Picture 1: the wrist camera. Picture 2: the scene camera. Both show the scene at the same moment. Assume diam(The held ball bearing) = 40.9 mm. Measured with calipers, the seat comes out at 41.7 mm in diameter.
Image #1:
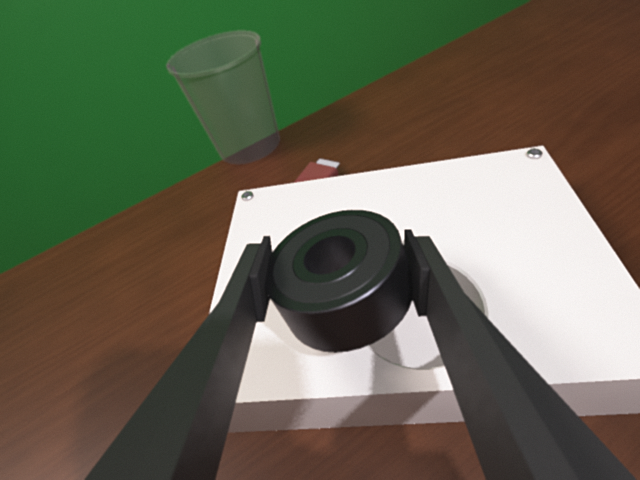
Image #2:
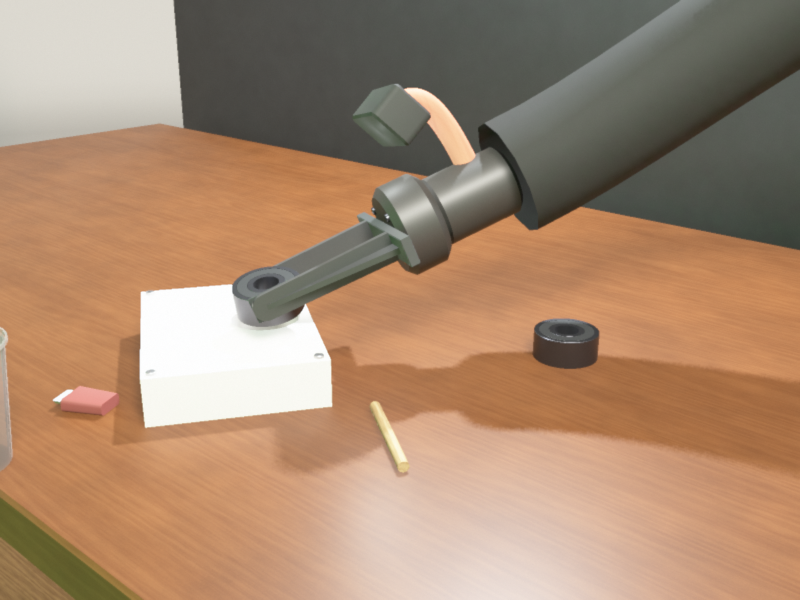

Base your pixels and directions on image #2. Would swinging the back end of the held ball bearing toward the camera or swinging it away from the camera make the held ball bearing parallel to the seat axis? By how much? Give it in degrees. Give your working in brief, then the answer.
If it were straight, the held ball bearing would be seen about 69° from end-on
It's seen about 60° from end-on
Its back end leans 69 - 60 = 9° toward the camera, so its bottom points away from the camera
Answer: away, 9°
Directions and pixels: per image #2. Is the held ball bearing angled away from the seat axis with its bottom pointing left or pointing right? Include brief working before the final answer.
Bottom at x=270, y=308
10 mm back along its center line: x=268, y=294
If it were straight, that would be at x=270, y=292
The difference has a component of 2.1 px left
At about 1.71 px/mm, that's 2.1 / 1.71 = 1.2 mm
Its back end leans asin(1.2 / 10) = 7° that way, so its bottom points right
Answer: right
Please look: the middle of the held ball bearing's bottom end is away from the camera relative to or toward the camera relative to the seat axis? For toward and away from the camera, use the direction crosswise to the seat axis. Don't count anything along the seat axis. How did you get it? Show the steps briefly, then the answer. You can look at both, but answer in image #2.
Image #2: bottom at x=270, y=308, seat at x=264, y=317
Image #1: bottom at x=347, y=294, seat at x=417, y=306
Let g be the gap along the axis, d the offset away from image #2's camera, and s the offset to the right in image #2
s ≈ 3.9 mm
In image #2 it looks 4.9 mm out along the axis: 0.93 g + 0.36 d = 4.9
In image #1 it looks -20.8 mm across the axis (right is positive): 1.0 d + 0.04 s = -20.8
Solving: g = 13.4 mm, d = -21.0 mm
Answer: toward
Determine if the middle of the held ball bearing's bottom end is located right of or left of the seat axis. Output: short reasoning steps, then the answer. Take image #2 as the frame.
Bottom at x=270, y=308, seat at x=264, y=317
Gap along the axis ≈ 13.4 mm
Pushed straight in, it lands at x=272, y=329
Its miss has a component of 6.5 px right
Scale that way ≈ 1.66 px/mm
Offset = 6.5 / 1.66 = 3.9 mm
Answer: right
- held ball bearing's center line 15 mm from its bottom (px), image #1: x=332, y=260
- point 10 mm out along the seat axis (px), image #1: x=416, y=288
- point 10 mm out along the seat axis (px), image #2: x=264, y=301
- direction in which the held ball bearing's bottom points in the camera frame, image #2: [0.09, 0.86, 0.51]
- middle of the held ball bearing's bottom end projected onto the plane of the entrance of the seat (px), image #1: x=353, y=316
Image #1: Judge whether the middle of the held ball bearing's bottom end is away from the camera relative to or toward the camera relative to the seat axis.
toward
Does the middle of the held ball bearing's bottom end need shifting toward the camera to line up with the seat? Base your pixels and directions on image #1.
no
